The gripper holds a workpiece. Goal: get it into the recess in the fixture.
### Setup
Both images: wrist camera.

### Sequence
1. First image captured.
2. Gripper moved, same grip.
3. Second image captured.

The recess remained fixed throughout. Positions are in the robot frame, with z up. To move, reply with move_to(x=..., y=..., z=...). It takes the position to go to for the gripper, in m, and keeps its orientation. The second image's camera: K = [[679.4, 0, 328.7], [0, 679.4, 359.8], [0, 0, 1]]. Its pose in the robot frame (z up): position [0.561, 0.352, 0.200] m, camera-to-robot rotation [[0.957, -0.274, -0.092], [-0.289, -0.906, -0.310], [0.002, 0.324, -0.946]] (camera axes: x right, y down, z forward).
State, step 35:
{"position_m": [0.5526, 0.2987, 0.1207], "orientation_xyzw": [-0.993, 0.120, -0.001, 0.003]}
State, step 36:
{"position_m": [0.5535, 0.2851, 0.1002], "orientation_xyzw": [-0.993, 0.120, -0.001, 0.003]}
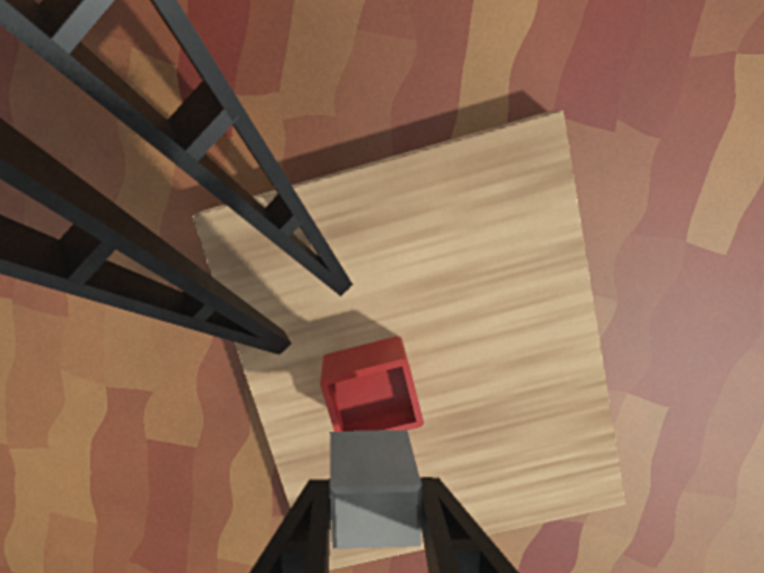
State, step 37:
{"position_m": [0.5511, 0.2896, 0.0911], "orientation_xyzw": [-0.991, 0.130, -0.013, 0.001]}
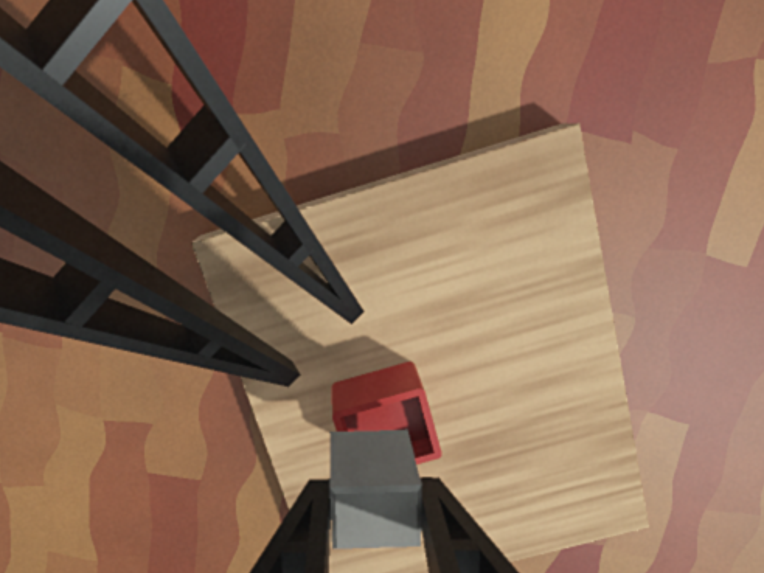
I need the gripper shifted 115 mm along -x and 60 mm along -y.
move_to(x=0.4361, y=0.2296, z=0.0911)

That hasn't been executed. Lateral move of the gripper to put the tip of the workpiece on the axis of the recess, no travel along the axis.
move_to(x=0.5557, y=0.2899, z=0.0911)
